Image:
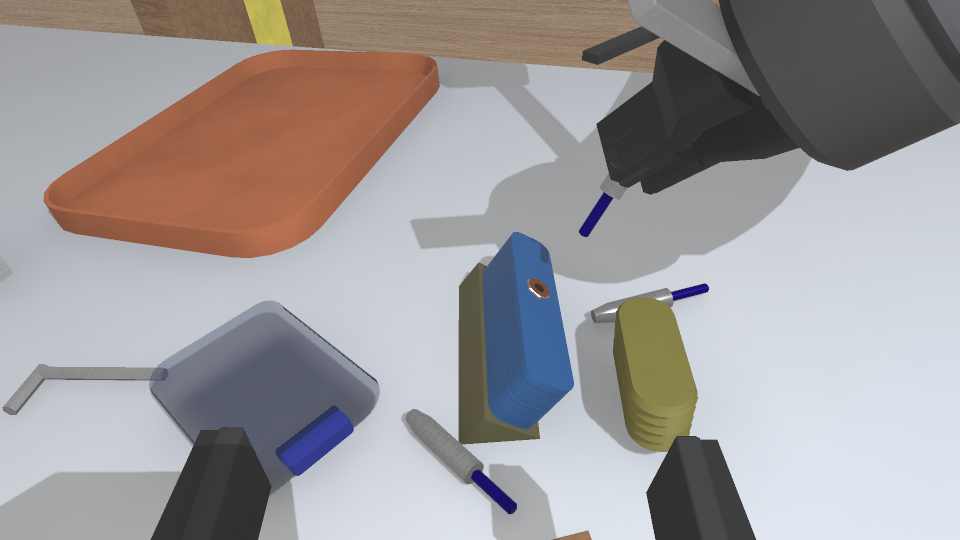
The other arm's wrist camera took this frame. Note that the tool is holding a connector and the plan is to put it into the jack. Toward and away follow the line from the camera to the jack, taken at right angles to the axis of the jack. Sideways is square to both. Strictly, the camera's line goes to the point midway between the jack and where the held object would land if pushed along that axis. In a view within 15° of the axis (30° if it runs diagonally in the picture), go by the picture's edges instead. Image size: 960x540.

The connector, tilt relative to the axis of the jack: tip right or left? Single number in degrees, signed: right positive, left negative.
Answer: 7
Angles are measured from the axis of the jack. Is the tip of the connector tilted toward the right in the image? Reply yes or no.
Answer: yes
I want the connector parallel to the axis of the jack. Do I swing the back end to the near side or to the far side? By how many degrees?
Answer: 6 degrees to the near side
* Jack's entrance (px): [539, 287]
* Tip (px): [582, 234]
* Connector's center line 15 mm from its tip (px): [605, 200]
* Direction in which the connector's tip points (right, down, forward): [-0.45, 0.78, 0.43]
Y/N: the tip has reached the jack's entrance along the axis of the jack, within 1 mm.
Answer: No
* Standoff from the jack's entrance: 27.7 mm
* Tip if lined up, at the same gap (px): [583, 236]
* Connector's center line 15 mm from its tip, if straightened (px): [608, 204]
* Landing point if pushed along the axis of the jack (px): [539, 285]
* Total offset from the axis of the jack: 1.1 mm
